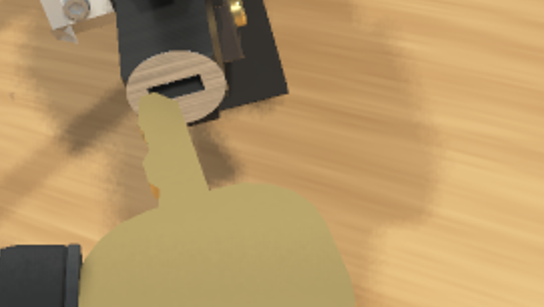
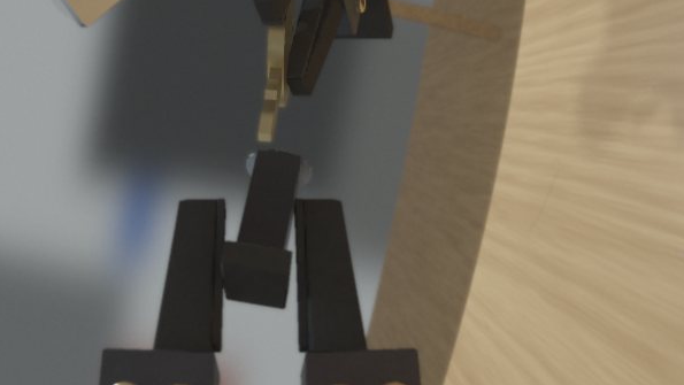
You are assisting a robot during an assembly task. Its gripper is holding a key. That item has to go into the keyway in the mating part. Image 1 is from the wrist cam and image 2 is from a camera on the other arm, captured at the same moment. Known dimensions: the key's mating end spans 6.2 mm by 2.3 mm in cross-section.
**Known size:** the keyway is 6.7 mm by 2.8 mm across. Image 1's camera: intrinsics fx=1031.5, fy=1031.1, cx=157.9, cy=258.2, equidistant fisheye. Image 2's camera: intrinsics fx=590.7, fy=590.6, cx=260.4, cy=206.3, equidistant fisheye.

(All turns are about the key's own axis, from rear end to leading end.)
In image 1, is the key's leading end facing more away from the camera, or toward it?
away
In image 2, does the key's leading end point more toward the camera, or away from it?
toward
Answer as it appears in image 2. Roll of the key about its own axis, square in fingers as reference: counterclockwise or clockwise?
clockwise
